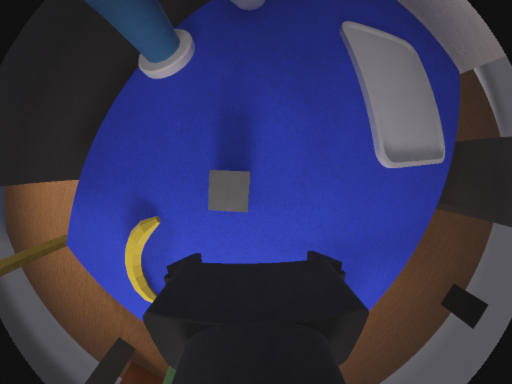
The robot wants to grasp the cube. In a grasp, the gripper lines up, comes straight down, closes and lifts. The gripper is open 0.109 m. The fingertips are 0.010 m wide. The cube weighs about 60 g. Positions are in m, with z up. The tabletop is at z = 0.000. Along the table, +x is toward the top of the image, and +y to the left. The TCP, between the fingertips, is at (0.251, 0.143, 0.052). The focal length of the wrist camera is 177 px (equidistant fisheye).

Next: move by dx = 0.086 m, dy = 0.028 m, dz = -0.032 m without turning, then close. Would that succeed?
Yes

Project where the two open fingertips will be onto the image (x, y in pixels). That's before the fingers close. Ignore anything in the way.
(182, 173) and (278, 170)

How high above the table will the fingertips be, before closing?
0.020 m

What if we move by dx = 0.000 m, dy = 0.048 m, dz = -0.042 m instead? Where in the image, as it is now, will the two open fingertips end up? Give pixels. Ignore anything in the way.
(175, 240) and (259, 242)

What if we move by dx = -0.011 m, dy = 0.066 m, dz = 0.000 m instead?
(149, 260) and (243, 266)

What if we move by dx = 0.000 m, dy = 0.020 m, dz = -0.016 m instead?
(188, 250) and (285, 250)

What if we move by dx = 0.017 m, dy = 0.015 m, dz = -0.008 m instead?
(188, 239) and (292, 238)

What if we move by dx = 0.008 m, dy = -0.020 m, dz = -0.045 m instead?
(226, 236) and (312, 233)

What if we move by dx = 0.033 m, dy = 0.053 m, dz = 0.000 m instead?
(153, 224) and (255, 225)

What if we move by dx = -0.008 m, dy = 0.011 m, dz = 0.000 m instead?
(192, 263) and (296, 263)

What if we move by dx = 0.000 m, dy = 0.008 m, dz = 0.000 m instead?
(194, 256) and (299, 255)
